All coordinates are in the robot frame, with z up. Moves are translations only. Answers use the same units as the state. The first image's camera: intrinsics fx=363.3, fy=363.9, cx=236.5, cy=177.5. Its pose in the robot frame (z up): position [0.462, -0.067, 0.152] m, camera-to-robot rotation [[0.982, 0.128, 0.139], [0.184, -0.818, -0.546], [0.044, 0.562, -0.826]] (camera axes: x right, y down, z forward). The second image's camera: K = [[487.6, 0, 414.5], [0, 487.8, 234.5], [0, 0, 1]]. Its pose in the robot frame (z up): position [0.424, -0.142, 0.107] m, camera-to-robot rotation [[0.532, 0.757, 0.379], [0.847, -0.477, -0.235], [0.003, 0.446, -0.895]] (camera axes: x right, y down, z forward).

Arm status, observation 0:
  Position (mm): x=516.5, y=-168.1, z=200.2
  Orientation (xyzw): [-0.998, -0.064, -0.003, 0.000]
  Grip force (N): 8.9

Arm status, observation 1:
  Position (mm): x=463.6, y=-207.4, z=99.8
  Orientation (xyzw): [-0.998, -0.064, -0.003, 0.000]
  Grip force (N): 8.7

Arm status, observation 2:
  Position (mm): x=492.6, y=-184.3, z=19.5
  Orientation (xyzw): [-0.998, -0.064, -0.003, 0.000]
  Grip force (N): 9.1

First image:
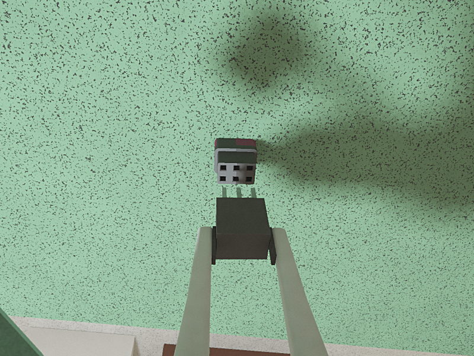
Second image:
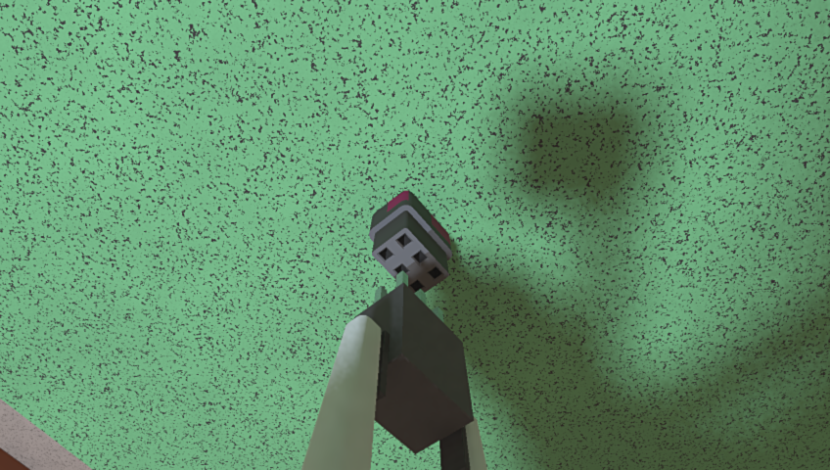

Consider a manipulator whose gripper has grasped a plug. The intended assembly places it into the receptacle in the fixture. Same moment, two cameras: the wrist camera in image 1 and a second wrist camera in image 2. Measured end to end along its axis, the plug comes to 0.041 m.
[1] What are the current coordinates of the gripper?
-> x=492.6, y=-184.3, z=19.5

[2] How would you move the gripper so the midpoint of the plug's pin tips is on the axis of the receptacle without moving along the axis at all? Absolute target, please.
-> x=492.5, y=-183.9, z=19.5

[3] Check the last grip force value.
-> 9.1 N
